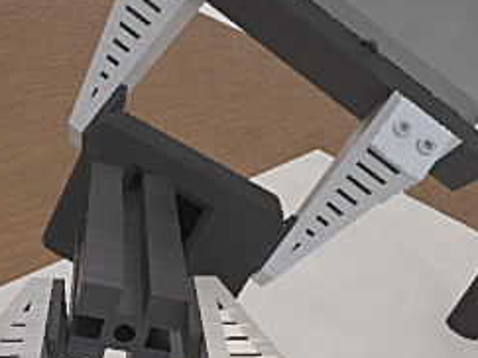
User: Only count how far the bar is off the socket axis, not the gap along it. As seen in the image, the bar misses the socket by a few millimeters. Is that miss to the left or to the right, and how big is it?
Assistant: To the left, 6 mm
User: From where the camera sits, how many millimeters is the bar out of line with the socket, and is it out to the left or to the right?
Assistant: 6 mm, to the left
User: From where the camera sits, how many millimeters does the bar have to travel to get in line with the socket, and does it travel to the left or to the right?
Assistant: 6 mm, to the right
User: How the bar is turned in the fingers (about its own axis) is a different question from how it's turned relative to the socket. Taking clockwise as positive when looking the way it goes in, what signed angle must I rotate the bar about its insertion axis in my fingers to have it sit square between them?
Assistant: -13.6°
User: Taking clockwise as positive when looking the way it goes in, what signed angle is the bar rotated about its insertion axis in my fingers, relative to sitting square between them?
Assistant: 13.6°
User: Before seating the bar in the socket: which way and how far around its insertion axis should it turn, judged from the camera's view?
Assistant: clockwise 12.0°
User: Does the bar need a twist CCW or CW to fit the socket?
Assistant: It needs a 12.0° twist CW.
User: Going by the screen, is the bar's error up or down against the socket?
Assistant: The error is up on the screen.
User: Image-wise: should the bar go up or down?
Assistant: Down
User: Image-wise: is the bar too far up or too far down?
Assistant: Too far up
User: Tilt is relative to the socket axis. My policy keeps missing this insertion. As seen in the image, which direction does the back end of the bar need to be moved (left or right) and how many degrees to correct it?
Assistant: Left, 9.8 degrees
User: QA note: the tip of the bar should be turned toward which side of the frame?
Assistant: Right
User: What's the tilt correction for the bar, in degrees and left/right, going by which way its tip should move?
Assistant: 9.8° right
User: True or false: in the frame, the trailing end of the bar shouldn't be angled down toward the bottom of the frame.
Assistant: True
